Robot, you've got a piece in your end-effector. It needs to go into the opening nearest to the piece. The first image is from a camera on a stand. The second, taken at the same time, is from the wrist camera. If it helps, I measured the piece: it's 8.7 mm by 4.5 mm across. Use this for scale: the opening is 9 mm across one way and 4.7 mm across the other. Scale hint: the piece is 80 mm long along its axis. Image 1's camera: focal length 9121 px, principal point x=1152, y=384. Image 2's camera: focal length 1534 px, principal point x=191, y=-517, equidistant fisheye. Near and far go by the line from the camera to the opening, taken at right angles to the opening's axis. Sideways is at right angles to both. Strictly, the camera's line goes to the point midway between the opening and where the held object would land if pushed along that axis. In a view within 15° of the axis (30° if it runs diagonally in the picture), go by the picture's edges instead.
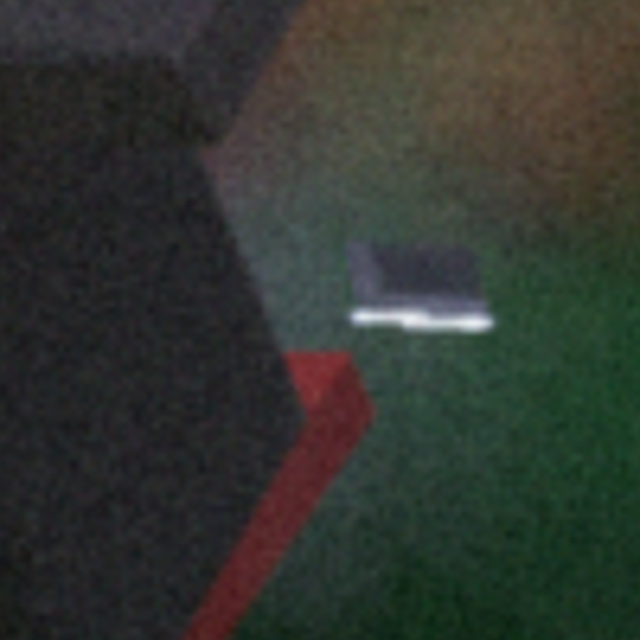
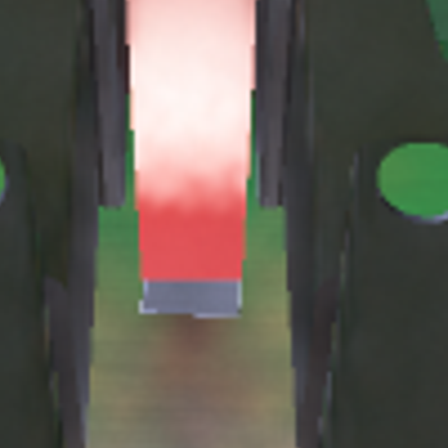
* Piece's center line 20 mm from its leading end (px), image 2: x=191, y=139
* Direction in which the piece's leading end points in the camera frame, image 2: [0.00, 0.84, 0.54]
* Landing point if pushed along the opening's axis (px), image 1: x=412, y=282
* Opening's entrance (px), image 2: x=191, y=289
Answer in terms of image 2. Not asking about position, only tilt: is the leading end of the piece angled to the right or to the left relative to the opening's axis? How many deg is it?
0 degrees
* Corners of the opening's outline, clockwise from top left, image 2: x=145, y=265, x=238, y=267, x=238, y=313, x=143, y=311
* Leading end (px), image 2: x=191, y=258
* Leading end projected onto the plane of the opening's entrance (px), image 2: x=191, y=290
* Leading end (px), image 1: x=298, y=381
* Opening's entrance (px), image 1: x=413, y=282
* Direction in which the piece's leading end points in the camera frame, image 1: [0.38, -0.65, 0.66]
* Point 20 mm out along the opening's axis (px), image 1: x=234, y=438
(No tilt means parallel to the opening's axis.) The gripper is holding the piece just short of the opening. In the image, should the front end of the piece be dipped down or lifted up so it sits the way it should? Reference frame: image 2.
up
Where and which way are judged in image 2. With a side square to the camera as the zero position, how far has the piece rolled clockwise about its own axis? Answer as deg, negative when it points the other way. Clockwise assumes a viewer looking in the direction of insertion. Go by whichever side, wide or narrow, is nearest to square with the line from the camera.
0
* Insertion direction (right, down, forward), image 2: [0.00, 0.69, 0.73]
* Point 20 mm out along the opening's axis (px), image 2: x=191, y=237
